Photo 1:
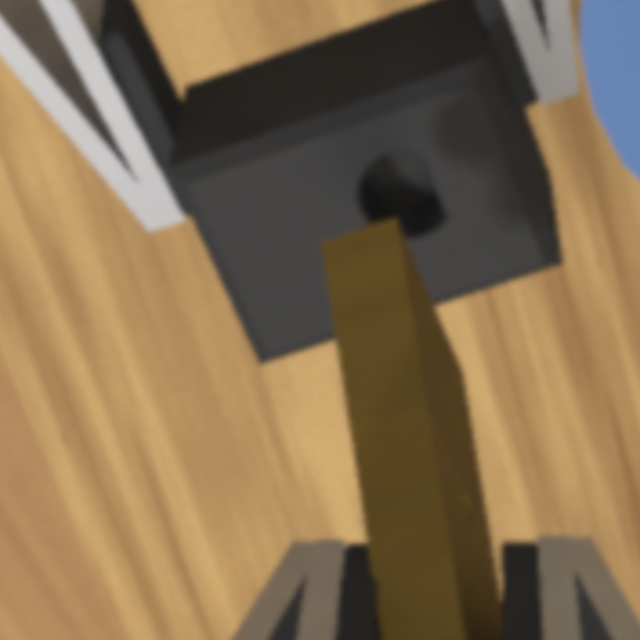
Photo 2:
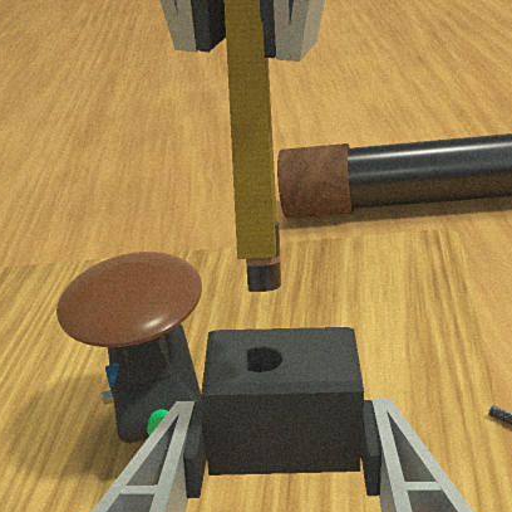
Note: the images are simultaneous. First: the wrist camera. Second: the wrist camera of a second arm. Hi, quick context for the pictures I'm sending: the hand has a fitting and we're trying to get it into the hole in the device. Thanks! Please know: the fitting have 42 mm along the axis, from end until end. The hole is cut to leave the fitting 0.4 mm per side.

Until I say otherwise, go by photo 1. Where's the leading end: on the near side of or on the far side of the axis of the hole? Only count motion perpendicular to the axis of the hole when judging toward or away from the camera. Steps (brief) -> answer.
Photo 1: leading end at (385, 254), hole at (406, 195)
Photo 2: leading end at (260, 286), hole at (260, 358)
Let g be the gap along the axis, d the offset away from photo 1's camera, and s the offset to the right in photo 1
s ≈ -1.4 mm
In photo 1 it looks 3.6 mm out along the axis: 0.41 g + 0.91 d + 0.01 s = 3.6
In photo 2 it looks 9.5 mm out along the axis: 0.82 g + 0.52 d + 0.22 s = 9.5
Solving: g = 13.2 mm, d = -2.0 mm
Answer: near side

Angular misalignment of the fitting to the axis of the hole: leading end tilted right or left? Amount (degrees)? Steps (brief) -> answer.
Leading end at (385, 254)
30 mm back along its center line: (442, 606)
If it were straight, that would be at (381, 508)
The difference has a component of 61.3 px right
At about 19.35 px/mm, that's 61.3 / 19.35 = 3.2 mm
Its rear end leans asin(3.2 / 30) = 6° that way, so its leading end points left
Answer: 6° left

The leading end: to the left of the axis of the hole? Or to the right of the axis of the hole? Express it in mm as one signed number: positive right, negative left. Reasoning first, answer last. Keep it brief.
Leading end at (385, 254), hole at (406, 195)
Gap along the axis ≈ 13.2 mm
Pushed straight in, it lands at (386, 169)
Its miss has a component of 20.2 px left
Scale that way ≈ 14.95 px/mm
Offset = 20.2 / 14.95 = 1.4 mm
Answer: -1.4

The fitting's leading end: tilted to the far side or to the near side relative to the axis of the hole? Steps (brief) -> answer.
If it were straight, the fitting would be seen about 26° from end-on
It's seen about 39° from end-on
Its rear end leans 39 - 26 = 13° to the far side, so its leading end points to the near side
Answer: near side
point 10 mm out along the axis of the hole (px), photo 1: (406, 260)
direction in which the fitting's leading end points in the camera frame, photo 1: [-0.14, -0.68, 0.72]
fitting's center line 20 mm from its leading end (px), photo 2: (252, 130)
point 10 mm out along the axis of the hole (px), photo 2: (257, 298)
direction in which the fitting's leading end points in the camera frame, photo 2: [0.04, 0.93, 0.35]
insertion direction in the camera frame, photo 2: [0.01, 0.82, 0.57]
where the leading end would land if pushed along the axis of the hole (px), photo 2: (264, 367)

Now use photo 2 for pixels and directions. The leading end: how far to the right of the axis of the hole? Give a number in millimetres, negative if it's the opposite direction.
0.5

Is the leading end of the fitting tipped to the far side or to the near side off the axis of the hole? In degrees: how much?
14° to the near side

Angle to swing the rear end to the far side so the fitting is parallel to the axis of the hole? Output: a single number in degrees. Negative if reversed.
-14
